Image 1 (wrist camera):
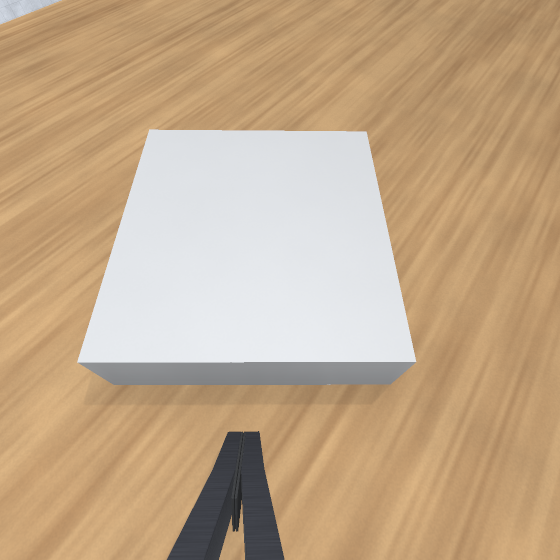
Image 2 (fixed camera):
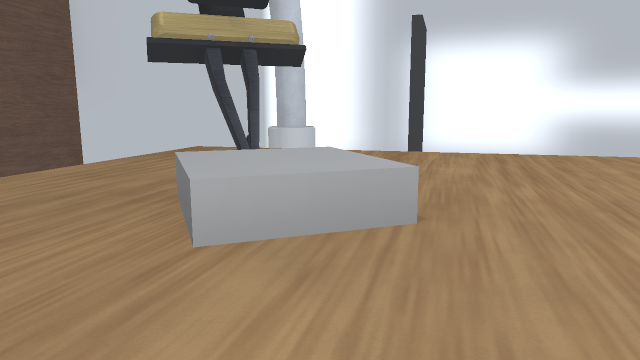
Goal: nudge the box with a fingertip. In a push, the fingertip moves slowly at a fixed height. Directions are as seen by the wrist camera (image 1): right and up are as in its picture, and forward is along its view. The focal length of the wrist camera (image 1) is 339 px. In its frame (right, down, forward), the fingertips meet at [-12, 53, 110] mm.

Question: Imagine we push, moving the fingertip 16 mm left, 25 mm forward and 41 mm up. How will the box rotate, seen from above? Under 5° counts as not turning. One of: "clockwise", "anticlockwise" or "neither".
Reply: clockwise

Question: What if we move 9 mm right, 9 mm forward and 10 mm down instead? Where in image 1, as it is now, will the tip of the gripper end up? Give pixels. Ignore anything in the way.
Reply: [272, 459]

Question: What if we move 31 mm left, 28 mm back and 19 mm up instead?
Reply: [101, 424]
